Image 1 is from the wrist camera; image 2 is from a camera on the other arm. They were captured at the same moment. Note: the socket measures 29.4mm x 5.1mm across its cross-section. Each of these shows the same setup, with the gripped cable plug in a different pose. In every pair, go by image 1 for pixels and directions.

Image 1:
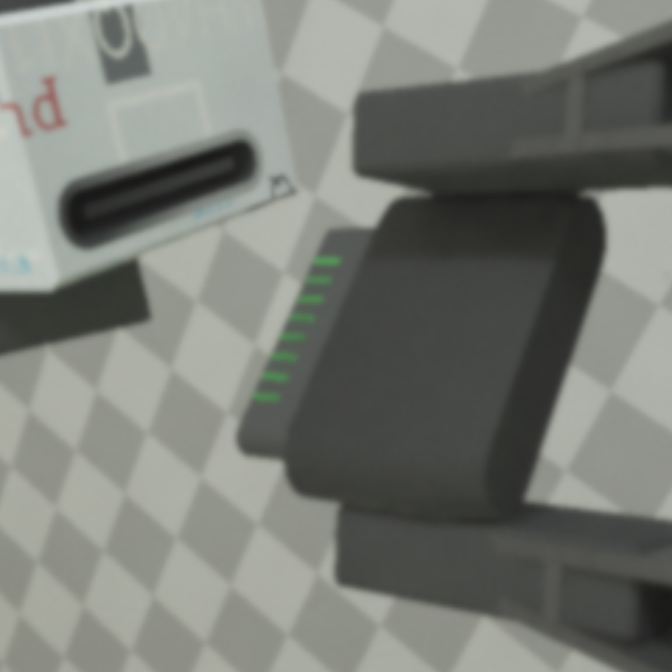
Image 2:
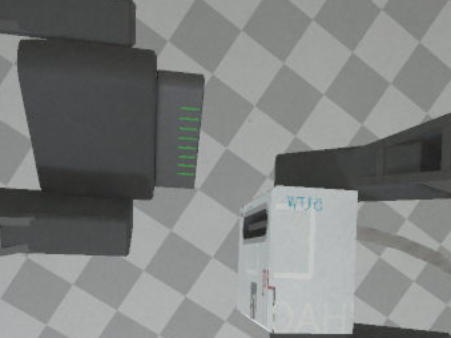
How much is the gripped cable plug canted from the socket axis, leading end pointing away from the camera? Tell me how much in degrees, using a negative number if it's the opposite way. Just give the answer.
0

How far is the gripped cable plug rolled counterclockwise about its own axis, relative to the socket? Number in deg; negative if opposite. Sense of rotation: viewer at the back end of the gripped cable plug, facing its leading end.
+38

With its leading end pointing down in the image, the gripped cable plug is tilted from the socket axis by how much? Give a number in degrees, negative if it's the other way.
0

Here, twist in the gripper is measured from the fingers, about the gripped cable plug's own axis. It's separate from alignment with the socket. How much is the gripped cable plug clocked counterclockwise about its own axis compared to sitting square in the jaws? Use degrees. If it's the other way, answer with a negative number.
-32

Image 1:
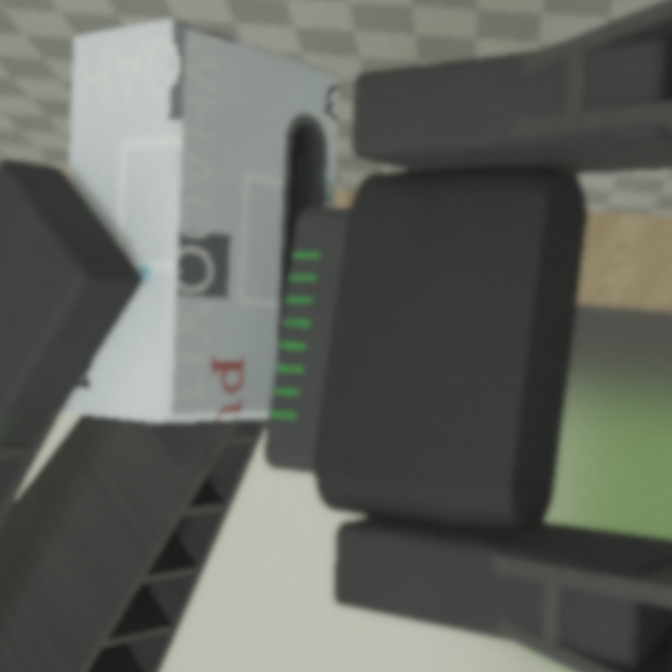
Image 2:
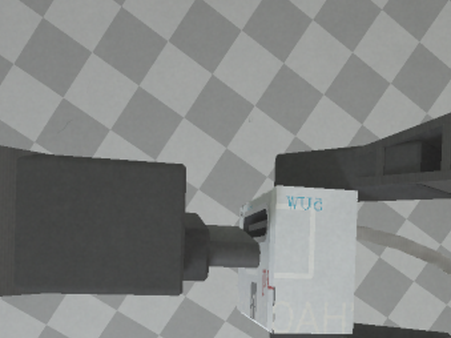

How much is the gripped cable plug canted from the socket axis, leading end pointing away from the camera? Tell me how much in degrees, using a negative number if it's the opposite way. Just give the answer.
0

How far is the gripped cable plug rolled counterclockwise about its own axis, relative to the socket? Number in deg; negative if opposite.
-9

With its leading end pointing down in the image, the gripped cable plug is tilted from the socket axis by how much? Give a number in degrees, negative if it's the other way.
0

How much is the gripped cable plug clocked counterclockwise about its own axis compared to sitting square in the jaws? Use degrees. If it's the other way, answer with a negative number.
-9

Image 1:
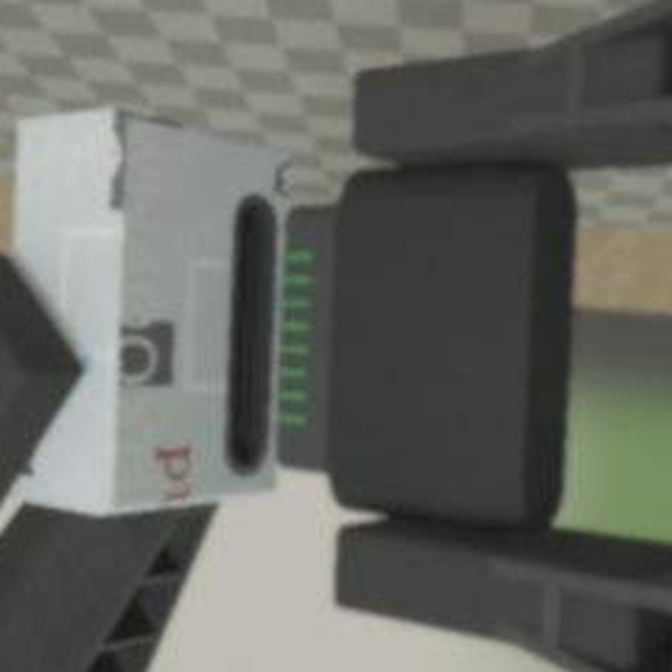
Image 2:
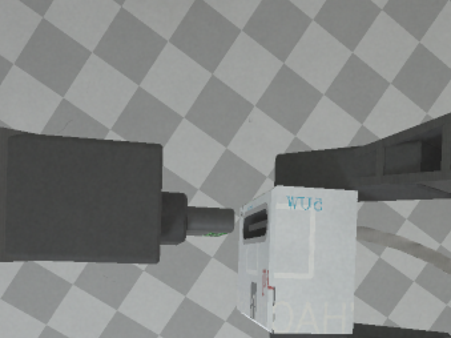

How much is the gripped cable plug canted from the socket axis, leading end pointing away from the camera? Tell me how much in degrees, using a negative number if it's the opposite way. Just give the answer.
0

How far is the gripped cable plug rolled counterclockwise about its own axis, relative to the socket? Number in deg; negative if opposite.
0

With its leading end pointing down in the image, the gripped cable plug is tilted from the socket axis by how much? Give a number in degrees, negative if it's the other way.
0

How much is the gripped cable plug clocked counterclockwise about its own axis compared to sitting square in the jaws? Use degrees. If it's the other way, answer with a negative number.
0

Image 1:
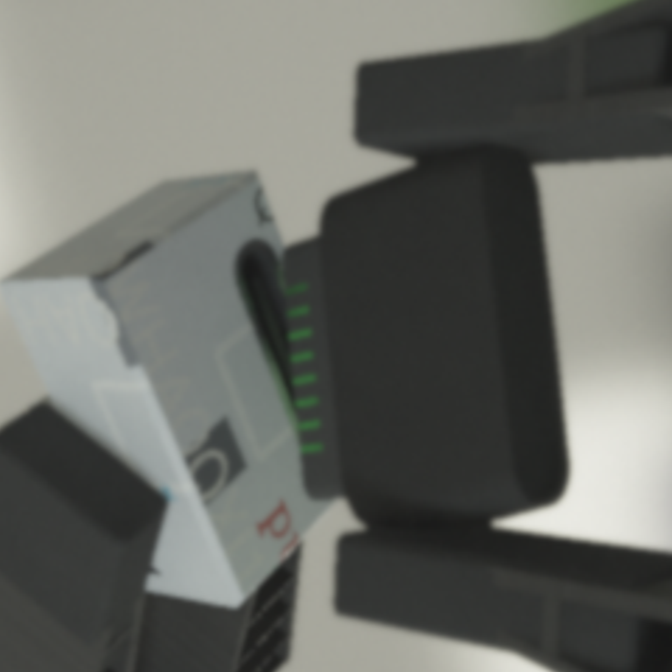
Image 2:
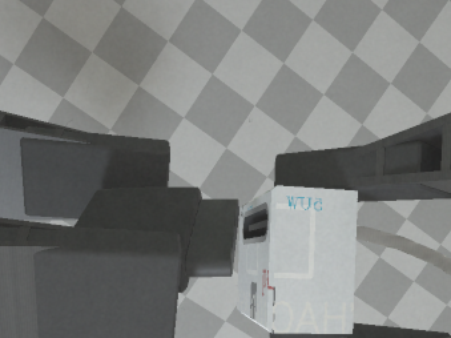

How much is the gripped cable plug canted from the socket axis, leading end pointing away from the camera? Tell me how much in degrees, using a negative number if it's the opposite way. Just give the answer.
+9

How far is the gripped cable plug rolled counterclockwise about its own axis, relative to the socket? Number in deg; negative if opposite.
-31

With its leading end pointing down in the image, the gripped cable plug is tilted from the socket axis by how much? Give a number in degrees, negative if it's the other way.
+9

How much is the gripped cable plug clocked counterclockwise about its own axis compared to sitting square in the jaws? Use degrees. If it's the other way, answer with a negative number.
+1

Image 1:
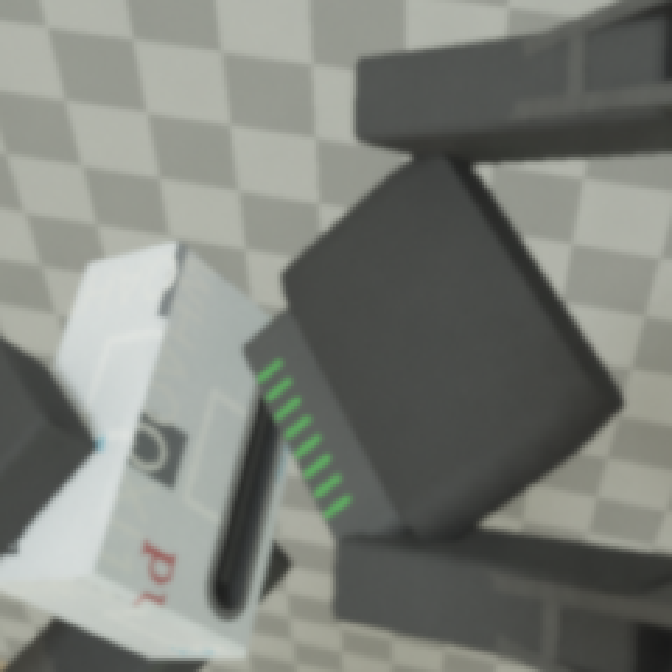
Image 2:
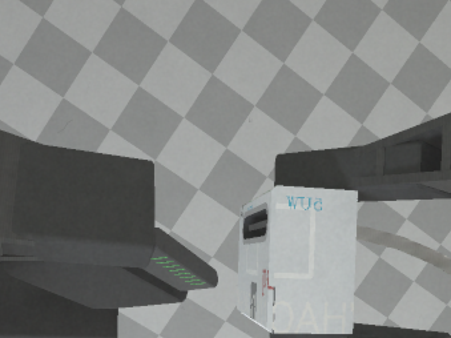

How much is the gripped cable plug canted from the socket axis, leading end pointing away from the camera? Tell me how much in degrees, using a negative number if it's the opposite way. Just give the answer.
-7

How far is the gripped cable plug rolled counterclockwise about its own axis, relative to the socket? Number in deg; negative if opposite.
+20

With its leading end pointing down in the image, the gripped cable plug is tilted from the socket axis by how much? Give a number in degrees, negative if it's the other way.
+29

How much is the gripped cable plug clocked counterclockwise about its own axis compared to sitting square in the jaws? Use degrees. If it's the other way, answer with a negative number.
-11
